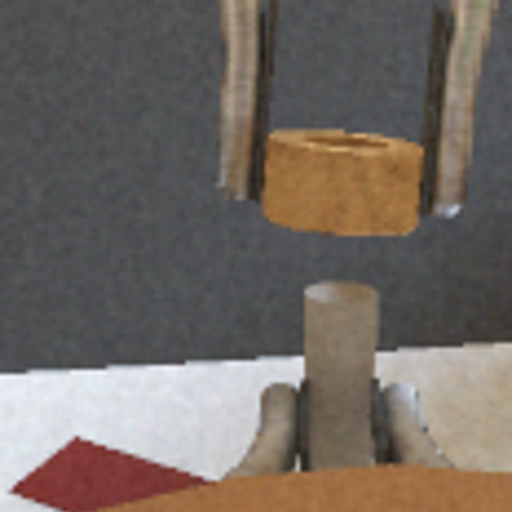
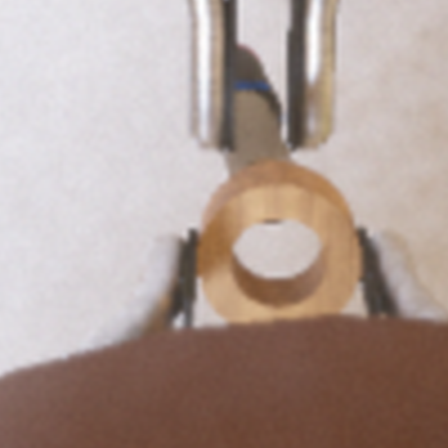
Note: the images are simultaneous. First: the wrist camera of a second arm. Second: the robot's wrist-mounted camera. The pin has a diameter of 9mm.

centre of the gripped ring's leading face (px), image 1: [338, 221]
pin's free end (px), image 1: [340, 291]
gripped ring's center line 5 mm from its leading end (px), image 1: [342, 181]
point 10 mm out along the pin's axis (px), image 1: [340, 212]
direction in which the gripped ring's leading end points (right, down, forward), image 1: [-0.08, 0.98, 0.19]
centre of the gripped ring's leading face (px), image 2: [277, 235]
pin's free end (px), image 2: [269, 190]
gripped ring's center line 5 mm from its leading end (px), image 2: [277, 249]
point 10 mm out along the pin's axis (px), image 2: [277, 211]
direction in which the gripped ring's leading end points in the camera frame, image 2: [-0.03, -0.23, 0.97]
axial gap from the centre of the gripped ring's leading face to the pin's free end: 8.1 mm
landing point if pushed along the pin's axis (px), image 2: [270, 217]
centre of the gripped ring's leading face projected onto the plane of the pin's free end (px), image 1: [338, 284]
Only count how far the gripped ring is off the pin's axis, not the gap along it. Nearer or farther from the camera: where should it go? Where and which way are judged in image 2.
nearer
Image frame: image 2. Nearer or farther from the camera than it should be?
farther
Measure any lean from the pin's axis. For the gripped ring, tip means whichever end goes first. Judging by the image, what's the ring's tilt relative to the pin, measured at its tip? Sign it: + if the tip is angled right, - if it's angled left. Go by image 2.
5°
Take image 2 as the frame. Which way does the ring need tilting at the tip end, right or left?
Left
